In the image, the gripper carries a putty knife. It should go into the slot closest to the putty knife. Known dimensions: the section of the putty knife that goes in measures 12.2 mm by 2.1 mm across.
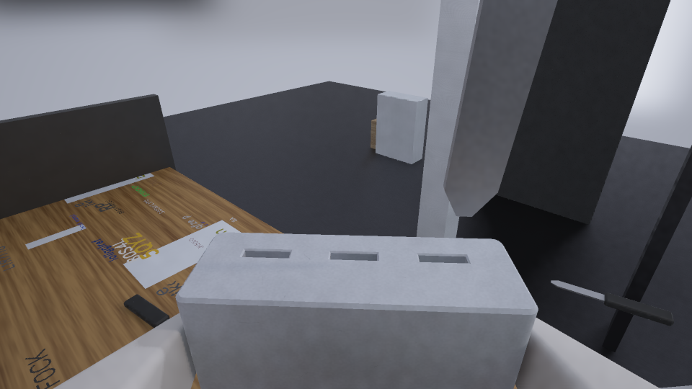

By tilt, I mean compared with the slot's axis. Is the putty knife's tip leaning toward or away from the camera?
It's leaning away from the camera.
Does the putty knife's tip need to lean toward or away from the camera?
It needs to lean toward the camera.
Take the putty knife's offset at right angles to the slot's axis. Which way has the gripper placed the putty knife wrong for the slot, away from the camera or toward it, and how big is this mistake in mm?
Toward the camera, 5 mm.
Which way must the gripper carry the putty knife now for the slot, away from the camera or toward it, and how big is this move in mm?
Away from the camera, 5 mm.
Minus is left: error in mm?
3 mm
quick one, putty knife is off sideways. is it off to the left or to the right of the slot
to the right
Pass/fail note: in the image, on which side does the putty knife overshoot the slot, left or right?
Right
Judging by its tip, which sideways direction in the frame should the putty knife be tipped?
Right
